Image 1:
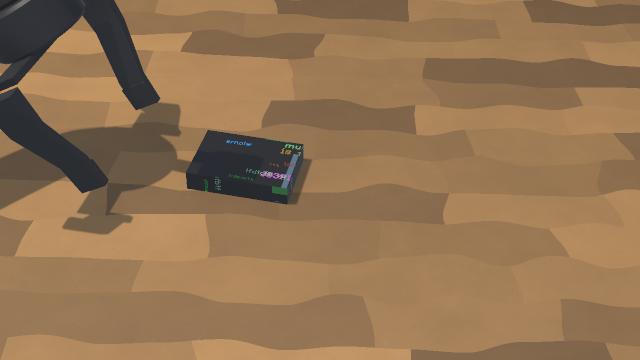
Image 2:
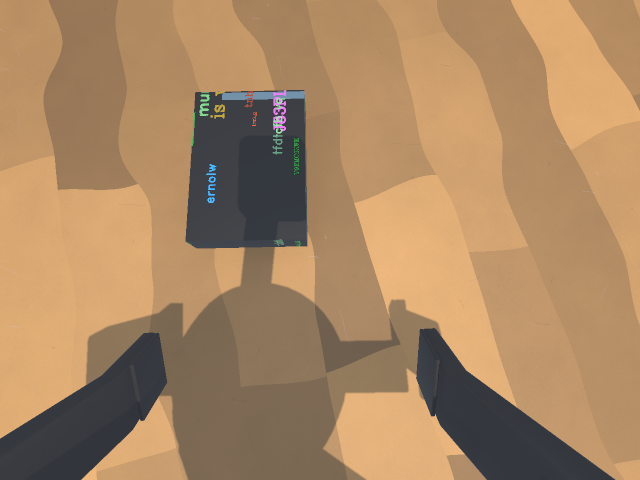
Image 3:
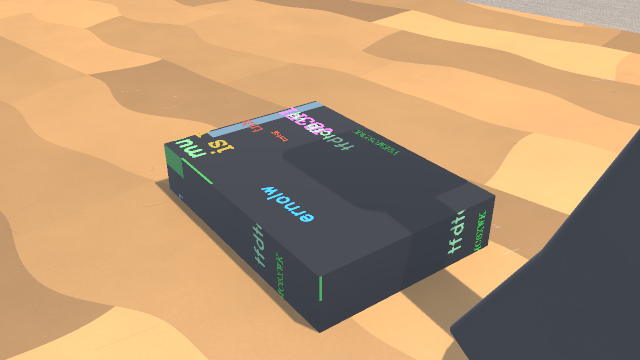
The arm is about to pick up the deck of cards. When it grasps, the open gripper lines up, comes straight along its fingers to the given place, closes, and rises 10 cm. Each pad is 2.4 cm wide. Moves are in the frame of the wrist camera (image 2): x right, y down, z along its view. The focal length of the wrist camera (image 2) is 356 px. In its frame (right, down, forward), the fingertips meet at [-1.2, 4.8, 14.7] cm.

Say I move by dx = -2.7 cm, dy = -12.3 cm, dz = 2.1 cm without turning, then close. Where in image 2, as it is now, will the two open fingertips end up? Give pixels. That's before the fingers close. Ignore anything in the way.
[127, 82] and [349, 78]

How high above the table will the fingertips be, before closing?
3.9 cm

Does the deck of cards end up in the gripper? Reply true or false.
false

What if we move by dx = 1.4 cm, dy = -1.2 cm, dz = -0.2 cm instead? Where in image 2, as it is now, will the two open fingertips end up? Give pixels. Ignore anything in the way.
[195, 329] and [454, 325]

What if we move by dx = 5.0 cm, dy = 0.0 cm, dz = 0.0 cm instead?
[283, 357] and [538, 353]

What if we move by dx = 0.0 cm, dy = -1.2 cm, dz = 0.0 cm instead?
[163, 329] and [417, 325]
